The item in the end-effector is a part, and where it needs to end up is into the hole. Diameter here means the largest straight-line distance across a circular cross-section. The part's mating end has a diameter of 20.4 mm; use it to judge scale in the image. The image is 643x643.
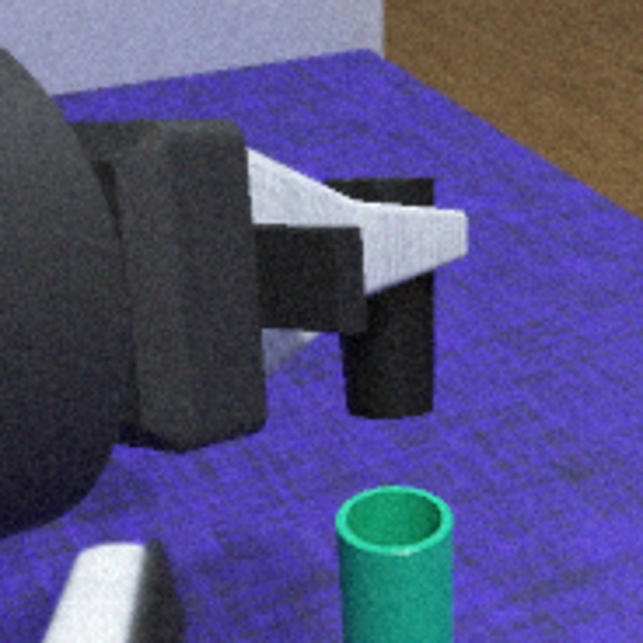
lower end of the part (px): [390, 410]
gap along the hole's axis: 27 mm
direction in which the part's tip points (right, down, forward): [0.02, 0.94, 0.33]
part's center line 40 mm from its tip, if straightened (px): [385, 224]
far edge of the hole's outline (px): [393, 490]
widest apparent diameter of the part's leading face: 86 px
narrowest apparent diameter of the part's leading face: 17 px
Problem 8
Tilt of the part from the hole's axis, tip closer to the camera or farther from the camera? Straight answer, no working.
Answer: closer
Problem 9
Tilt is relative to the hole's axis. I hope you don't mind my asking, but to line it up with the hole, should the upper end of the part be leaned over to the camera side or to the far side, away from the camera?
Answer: Camera side
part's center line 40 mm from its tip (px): [381, 208]
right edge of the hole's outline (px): [442, 516]
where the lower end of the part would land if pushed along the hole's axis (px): [394, 518]
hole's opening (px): [394, 518]
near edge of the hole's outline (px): [395, 547]
